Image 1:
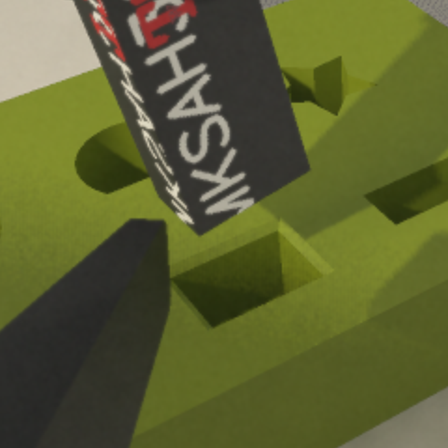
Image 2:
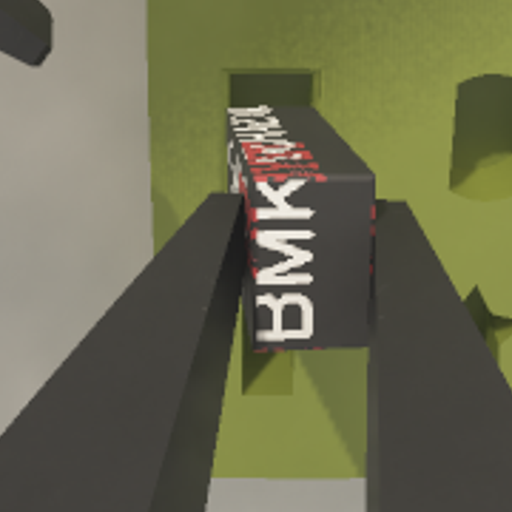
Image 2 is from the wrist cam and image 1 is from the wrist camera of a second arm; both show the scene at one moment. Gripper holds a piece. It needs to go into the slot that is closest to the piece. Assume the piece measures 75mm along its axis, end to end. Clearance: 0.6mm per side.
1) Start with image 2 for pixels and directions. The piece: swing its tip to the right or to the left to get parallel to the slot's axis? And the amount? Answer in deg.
5° right
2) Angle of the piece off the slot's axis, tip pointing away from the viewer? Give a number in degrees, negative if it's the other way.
9
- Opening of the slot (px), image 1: (246, 270)
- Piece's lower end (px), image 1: (234, 185)
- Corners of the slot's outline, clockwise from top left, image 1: (169, 272), (277, 223), (323, 269), (211, 322)
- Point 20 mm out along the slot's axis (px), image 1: (238, 205)
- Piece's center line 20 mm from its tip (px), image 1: (207, 112)
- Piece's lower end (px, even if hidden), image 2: (269, 170)
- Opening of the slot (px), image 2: (269, 134)
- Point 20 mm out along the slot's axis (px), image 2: (269, 162)
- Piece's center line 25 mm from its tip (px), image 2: (281, 194)
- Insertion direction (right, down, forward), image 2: [-0.05, -0.45, 0.89]
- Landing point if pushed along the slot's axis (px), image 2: (270, 133)
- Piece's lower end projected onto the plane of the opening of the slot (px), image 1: (245, 271)
